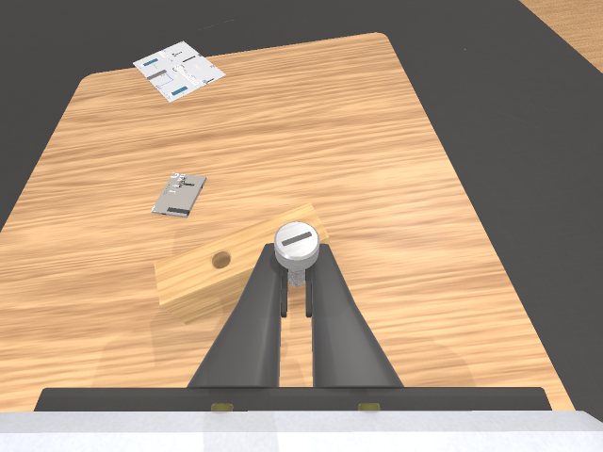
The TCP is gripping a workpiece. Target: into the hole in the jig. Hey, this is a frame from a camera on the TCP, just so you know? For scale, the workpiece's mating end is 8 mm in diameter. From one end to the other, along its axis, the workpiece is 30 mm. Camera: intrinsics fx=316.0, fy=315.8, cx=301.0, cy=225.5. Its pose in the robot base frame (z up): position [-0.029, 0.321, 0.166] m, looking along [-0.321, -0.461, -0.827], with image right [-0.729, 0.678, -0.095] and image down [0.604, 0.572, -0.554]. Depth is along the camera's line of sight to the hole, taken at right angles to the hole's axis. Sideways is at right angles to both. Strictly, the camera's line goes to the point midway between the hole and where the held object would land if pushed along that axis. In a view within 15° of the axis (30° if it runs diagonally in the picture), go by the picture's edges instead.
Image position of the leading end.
[296, 278]
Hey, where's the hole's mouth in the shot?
[220, 259]
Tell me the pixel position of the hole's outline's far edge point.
[217, 251]
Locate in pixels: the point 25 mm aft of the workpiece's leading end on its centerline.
[296, 246]
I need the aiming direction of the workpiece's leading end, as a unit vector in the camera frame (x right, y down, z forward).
[-0.02, 0.57, 0.82]
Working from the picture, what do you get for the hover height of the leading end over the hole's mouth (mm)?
2 mm
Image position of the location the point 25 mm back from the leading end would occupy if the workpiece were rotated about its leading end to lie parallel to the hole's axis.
[288, 247]
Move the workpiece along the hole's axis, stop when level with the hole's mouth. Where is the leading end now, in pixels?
[297, 280]
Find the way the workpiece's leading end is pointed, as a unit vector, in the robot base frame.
[0.09, -0.06, -0.99]
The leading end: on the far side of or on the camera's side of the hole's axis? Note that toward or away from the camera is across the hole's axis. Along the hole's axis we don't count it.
Camera's side
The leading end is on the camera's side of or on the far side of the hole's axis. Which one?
Camera's side
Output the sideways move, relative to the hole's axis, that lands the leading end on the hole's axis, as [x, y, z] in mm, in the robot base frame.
[17.0, -31.6, 0.0]
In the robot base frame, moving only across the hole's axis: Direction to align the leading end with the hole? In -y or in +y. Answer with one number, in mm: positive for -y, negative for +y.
32
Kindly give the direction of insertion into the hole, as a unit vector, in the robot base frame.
[0.00, 0.00, -1.00]
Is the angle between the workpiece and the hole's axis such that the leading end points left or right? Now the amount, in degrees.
Left, 6°
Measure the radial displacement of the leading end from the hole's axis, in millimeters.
36 mm
